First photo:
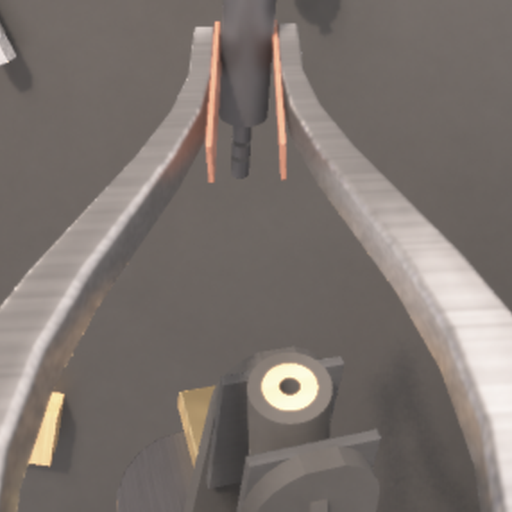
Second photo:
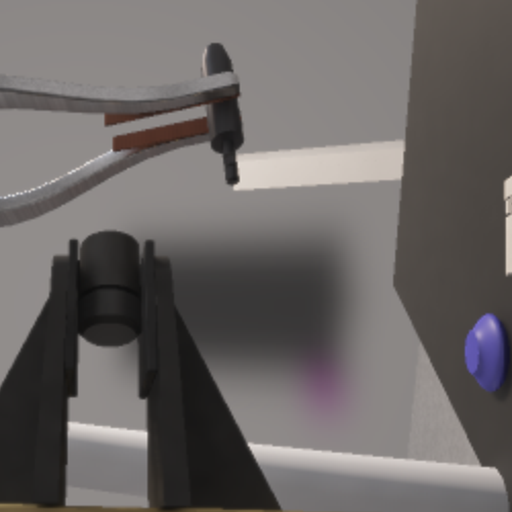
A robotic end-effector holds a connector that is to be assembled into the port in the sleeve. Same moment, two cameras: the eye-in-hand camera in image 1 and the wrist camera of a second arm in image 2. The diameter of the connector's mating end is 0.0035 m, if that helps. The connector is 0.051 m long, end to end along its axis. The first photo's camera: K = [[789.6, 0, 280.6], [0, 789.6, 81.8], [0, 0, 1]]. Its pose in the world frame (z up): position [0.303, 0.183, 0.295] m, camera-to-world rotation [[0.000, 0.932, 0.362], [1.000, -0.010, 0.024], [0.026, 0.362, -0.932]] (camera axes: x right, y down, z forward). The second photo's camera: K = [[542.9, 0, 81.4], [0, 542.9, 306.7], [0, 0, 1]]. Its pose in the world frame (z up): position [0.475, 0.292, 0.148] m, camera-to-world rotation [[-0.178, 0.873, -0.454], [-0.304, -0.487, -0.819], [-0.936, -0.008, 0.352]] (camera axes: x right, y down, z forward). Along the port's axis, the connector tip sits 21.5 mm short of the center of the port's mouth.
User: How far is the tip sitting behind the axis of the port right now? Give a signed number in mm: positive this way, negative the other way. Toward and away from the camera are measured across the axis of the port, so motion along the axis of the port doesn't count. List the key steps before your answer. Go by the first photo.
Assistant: The first photo: tip at (239, 175), port at (289, 386)
The second photo: tip at (233, 182), port at (109, 249)
Let g be the gap along the axis, d the offset away from the first photo's camera, and s the offset to the right in the first photo
s ≈ -8.7 mm
In the first photo it looks 37.5 mm out along the axis: 0.62 g + 0.78 d + 0.04 s = 37.5
In the second photo it looks 32.5 mm across the axis (right is positive): 0.97 d - 0.26 s = 32.5
Solving: g = 21.8 mm, d = 31.2 mm
=> 31.2
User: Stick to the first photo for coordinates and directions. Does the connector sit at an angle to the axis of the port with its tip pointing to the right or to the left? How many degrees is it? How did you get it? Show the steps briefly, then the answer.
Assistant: Tip at (239, 175)
30 mm back along its center line: (247, 35)
If it were straight, that would be at (235, 35)
The difference has a component of 11.8 px to the right
At about 5.81 px/mm, that's 11.8 / 5.81 = 2.0 mm
Its back end leans asin(2.0 / 30) = 4° that way, so its tip points to the left
=> Left, 4°
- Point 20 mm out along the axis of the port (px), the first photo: (291, 302)
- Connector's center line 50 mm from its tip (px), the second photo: (214, 52)
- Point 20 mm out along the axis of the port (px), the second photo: (109, 187)
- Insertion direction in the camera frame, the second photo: [-0.03, 0.86, -0.50]
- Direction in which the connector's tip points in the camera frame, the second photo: [-0.01, 0.89, -0.45]
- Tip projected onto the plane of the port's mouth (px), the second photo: (243, 248)
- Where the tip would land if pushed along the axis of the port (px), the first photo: (242, 259)
